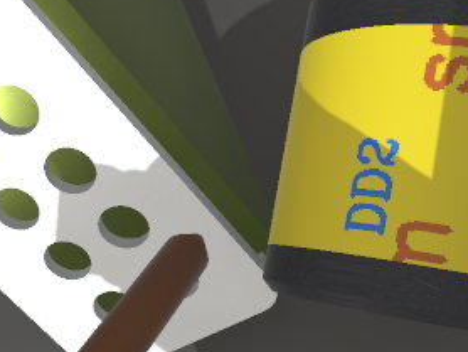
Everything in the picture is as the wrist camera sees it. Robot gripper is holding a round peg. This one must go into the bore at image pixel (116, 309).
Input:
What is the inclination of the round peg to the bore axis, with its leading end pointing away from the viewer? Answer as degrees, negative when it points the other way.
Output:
-2
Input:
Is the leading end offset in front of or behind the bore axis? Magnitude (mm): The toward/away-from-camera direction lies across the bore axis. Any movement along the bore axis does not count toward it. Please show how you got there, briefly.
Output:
Leading end at (197, 239), bore at (116, 309)
Gap along the axis ≈ 11.4 mm
Pushed straight in, it lands at (203, 205)
Its miss has a component of 120.7 px toward the viewer
Scale that way ≈ 3.58 px/mm
Offset = 120.7 / 3.58 = 33.7 mm
Answer: In front, 33.7 mm
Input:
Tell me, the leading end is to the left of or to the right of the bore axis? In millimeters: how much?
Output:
Right, 12.9 mm
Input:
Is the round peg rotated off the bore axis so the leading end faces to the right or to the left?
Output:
Right
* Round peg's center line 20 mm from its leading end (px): (150, 302)
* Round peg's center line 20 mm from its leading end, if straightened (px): (185, 312)
